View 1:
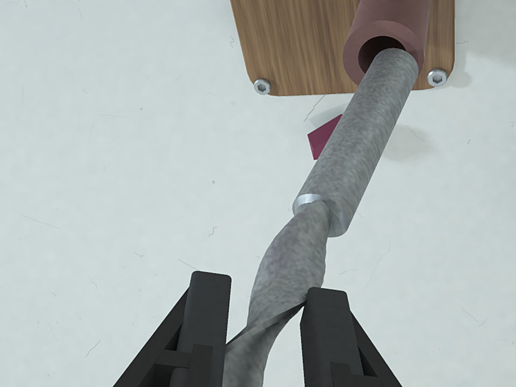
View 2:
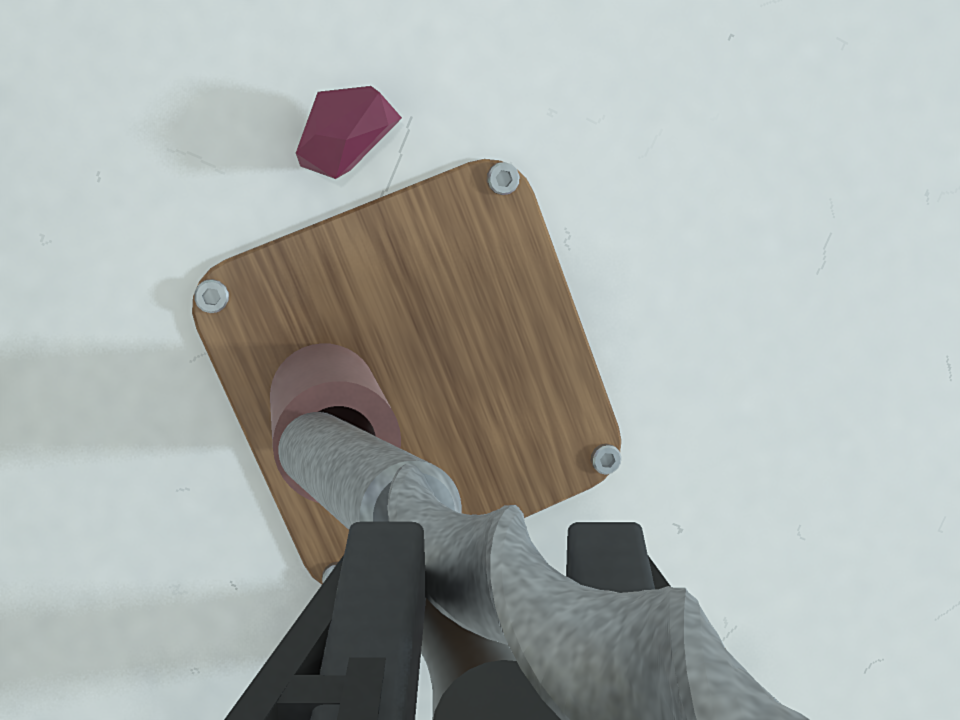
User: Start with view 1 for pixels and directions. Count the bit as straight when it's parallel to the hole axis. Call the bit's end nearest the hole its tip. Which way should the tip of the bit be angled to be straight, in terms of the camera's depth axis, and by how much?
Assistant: Away from the camera, 6°
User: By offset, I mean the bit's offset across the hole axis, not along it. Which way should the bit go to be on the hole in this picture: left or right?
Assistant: left
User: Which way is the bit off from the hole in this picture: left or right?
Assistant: right
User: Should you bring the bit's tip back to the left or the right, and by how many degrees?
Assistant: The left, 9°
